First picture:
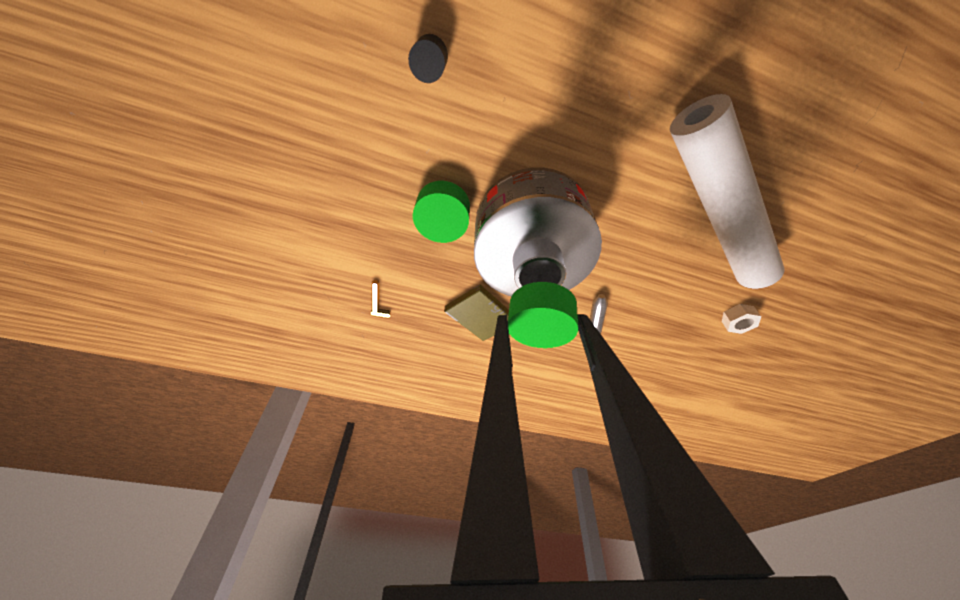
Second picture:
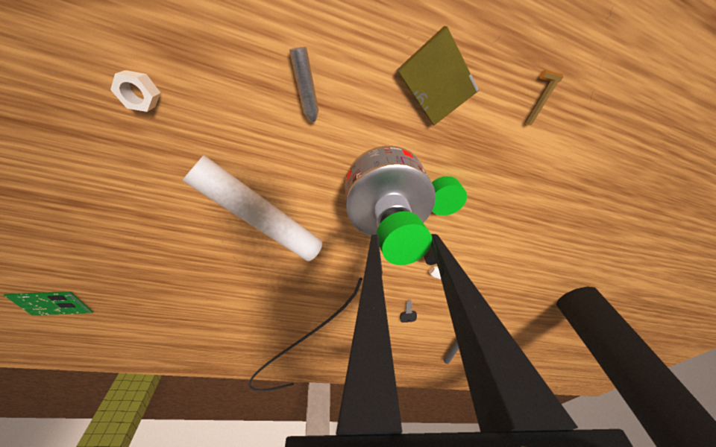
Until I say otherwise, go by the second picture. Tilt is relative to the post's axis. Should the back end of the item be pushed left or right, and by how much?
Left, 8°

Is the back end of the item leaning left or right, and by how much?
Right, 8°

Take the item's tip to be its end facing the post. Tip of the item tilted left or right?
Left

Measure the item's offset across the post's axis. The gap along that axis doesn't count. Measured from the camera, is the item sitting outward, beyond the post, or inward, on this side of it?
Inward

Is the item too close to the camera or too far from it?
Too close

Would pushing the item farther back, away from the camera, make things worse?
No

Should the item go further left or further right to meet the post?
left

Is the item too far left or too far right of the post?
right

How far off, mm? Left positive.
-0.8 mm

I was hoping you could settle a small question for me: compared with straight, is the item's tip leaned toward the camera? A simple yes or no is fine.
No

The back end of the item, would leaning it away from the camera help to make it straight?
Yes

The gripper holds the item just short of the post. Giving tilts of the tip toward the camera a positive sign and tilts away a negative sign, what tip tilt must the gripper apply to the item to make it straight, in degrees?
+4°
